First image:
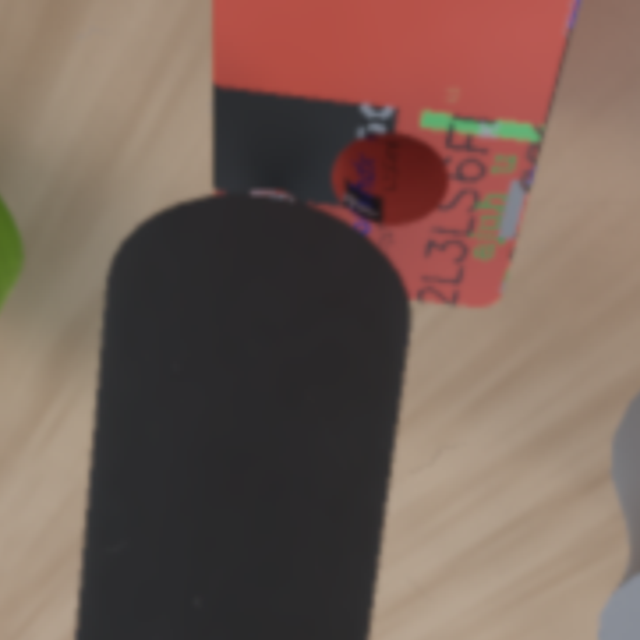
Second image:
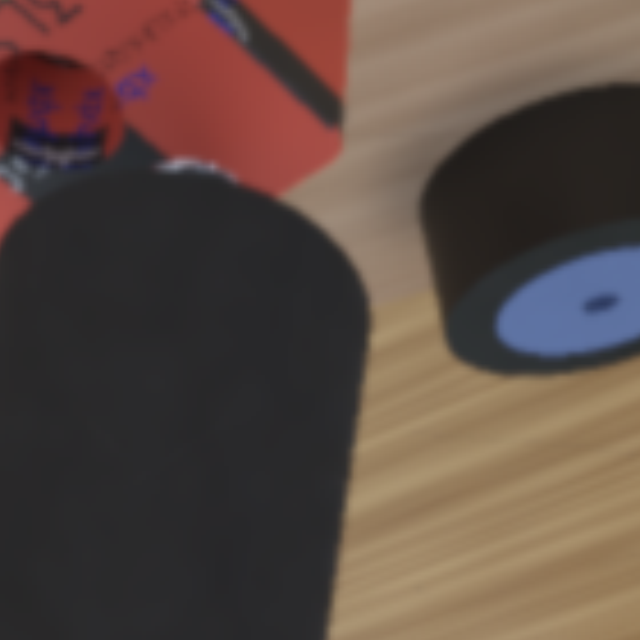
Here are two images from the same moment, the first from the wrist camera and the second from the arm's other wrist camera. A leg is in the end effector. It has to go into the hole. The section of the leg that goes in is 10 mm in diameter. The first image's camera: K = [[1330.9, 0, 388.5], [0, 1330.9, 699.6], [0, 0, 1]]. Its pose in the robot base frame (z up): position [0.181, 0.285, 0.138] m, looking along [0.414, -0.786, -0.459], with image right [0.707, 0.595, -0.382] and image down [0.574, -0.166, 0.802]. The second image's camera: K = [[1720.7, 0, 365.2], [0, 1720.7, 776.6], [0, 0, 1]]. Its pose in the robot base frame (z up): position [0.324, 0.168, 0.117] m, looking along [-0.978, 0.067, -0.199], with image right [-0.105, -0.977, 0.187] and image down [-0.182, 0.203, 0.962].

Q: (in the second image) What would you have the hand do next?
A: Move the leg 12.0 mm left and 3.1 mm toward the camera. Then guide it straight in.
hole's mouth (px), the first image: [390, 180]
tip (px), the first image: [269, 226]
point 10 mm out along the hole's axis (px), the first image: [386, 255]
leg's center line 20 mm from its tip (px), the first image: [252, 383]
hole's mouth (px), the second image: [50, 112]
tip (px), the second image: [194, 204]
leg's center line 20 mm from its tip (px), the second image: [171, 403]
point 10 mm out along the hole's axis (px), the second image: [33, 208]
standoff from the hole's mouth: 3.3 mm
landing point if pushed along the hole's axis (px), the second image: [197, 174]
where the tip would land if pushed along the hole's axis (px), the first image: [272, 203]
